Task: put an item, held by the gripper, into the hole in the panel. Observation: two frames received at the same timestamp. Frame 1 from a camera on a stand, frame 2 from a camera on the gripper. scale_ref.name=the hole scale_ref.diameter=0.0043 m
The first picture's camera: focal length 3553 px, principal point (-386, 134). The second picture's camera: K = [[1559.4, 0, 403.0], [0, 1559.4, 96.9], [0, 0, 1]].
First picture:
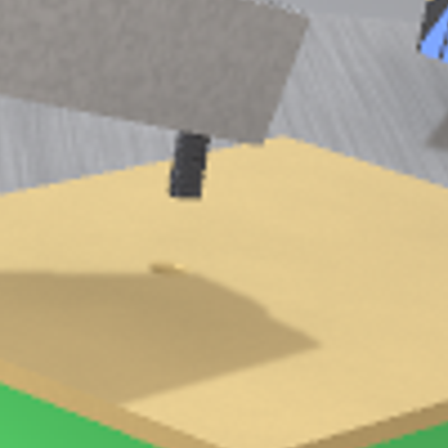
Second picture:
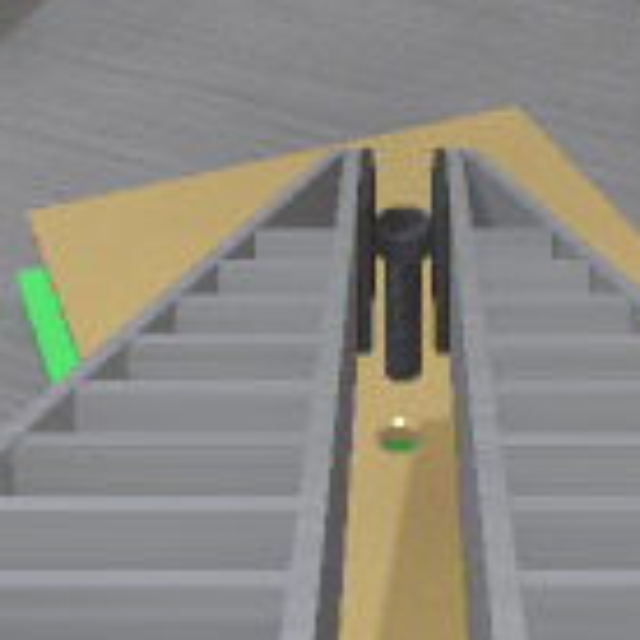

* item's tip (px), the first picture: (183, 195)
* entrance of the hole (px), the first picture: (169, 268)
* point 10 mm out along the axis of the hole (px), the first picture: (180, 183)
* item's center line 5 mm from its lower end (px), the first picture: (190, 152)
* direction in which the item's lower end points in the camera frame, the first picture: [-0.12, 0.96, 0.26]
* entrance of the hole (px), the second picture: (398, 436)
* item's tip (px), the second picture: (403, 372)
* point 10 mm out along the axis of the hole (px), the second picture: (398, 364)
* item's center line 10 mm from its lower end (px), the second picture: (403, 294)
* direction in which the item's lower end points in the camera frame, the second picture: [0.00, 0.88, 0.47]
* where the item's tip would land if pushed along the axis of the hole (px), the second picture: (403, 434)
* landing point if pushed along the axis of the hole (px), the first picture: (173, 269)
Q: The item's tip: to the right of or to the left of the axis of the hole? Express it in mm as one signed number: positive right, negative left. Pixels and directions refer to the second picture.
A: 0.5
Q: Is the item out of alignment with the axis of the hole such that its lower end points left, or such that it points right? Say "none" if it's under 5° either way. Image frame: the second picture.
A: none
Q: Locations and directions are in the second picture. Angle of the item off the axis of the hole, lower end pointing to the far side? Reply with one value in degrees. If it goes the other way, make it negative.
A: -2
